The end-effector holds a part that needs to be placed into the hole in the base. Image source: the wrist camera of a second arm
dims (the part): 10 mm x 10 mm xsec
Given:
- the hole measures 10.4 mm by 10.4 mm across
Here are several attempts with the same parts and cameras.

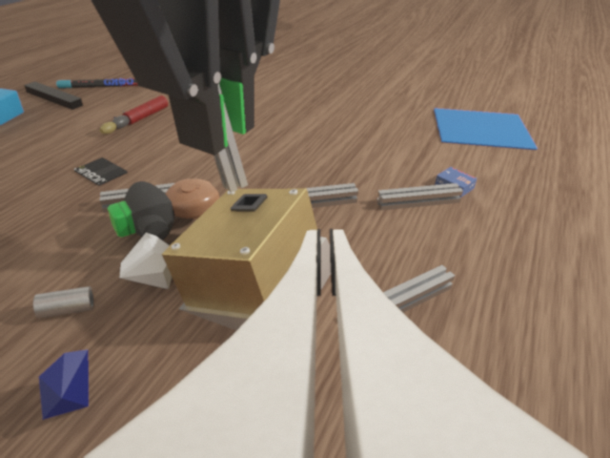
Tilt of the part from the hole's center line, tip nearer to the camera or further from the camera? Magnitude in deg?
further, 1 degree

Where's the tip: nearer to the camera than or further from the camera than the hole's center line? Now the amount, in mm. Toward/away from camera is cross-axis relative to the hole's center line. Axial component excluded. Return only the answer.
nearer, 0.4 mm
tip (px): (235, 186)
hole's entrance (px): (248, 200)
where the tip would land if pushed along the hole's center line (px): (241, 203)
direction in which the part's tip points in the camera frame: [0.19, 0.83, 0.52]
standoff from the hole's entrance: 10.5 mm

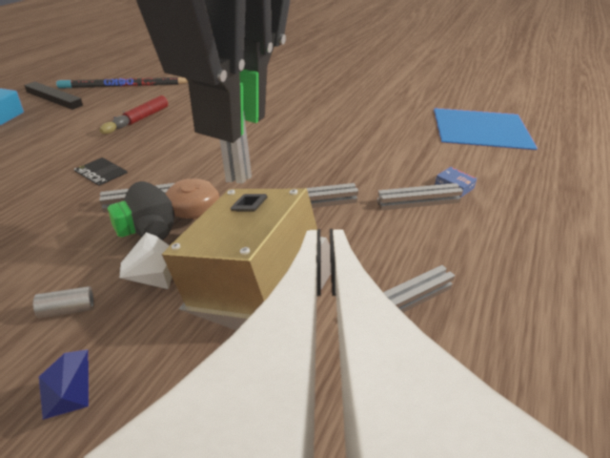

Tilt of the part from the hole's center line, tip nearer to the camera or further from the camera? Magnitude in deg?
nearer, 2 degrees

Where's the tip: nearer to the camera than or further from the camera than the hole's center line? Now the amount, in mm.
further, 1.8 mm
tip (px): (238, 179)
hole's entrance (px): (248, 200)
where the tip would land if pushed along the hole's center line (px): (245, 200)
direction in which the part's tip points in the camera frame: [0.06, 0.89, 0.44]
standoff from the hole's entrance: 12.7 mm

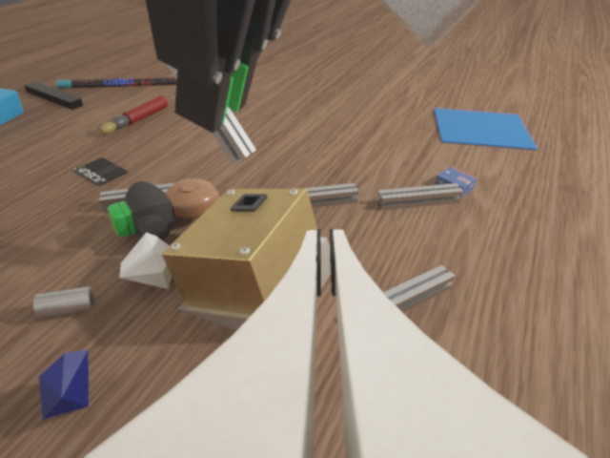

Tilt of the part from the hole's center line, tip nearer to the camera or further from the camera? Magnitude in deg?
nearer, 19 degrees

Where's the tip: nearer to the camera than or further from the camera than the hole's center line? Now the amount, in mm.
nearer, 1.4 mm
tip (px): (244, 157)
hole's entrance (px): (248, 200)
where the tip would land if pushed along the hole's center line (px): (257, 198)
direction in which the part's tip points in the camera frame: [0.53, 0.82, 0.22]
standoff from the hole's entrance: 24.6 mm

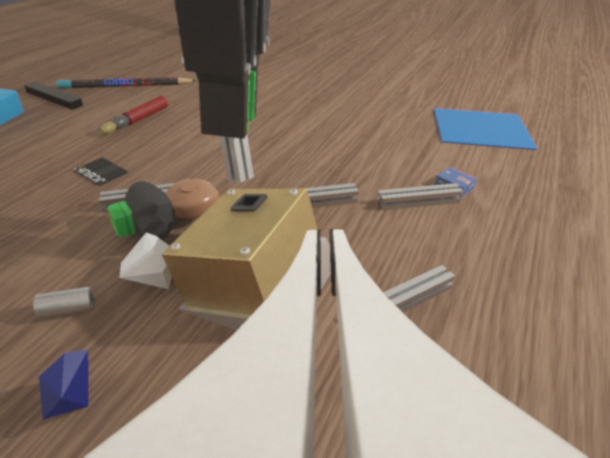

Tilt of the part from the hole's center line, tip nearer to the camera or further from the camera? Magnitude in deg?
nearer, 8 degrees

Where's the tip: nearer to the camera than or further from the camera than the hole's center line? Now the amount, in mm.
further, 6.4 mm
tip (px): (240, 179)
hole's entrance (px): (248, 200)
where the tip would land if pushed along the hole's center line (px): (246, 196)
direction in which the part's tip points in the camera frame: [0.11, 0.93, 0.36]
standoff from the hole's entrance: 10.7 mm

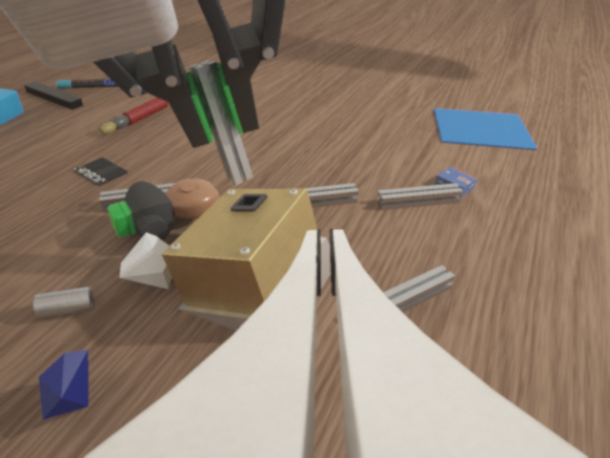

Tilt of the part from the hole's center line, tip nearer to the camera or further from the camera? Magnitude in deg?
0 degrees

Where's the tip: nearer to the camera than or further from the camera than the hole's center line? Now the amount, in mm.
nearer, 3.8 mm
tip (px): (240, 178)
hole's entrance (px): (248, 200)
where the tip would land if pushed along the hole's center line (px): (248, 203)
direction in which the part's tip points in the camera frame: [0.23, 0.83, 0.50]
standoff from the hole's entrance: 15.0 mm
